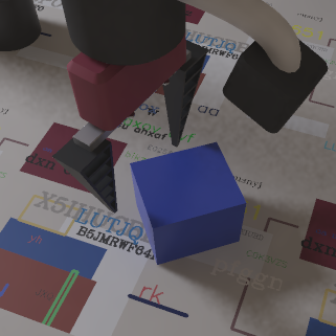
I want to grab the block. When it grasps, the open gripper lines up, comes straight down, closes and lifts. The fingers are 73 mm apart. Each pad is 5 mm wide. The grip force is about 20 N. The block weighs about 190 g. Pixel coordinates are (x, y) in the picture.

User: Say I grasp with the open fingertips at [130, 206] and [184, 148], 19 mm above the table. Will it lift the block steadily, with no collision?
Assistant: No.
